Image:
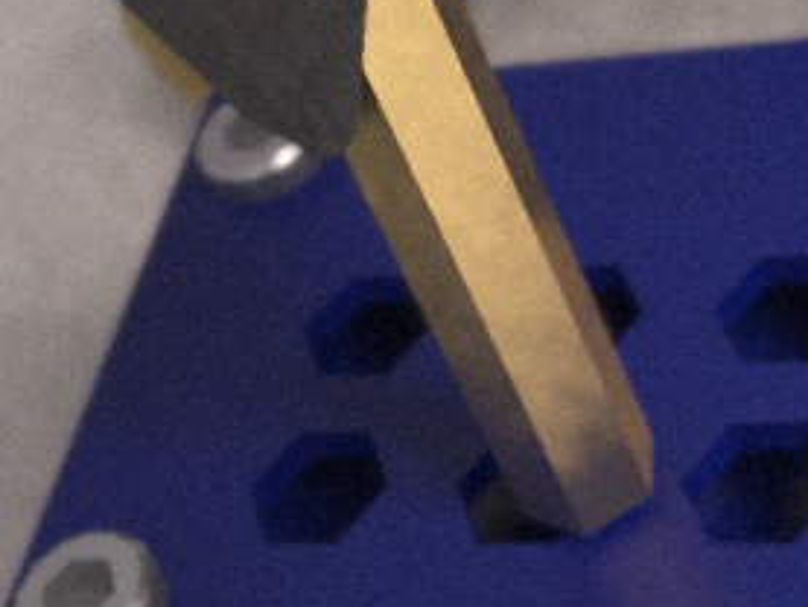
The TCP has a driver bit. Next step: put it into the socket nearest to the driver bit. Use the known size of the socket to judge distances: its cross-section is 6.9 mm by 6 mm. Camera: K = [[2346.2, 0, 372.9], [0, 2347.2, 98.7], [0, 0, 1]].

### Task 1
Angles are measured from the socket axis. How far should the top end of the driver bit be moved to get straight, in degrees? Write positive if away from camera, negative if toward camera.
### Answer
-3.1°

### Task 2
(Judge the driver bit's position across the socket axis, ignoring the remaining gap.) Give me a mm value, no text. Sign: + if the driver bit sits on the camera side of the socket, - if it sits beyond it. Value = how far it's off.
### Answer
2

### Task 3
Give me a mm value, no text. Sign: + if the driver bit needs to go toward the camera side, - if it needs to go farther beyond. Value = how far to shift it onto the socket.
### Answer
-2

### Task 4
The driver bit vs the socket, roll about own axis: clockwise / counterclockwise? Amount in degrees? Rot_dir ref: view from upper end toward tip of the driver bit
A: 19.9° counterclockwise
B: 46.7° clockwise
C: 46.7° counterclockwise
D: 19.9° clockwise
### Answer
D

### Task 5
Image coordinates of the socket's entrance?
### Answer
(530, 484)

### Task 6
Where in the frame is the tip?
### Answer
(591, 481)

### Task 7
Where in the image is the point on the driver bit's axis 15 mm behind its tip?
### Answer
(474, 230)

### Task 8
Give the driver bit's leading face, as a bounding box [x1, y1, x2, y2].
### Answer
[528, 427, 654, 539]

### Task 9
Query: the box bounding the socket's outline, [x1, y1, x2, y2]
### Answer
[457, 426, 604, 543]

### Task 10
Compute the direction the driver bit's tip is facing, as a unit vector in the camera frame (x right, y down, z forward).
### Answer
[0.35, 0.73, 0.59]

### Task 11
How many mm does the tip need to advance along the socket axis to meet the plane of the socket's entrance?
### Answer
0 mm

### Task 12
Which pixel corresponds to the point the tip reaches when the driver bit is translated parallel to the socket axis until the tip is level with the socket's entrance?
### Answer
(593, 486)
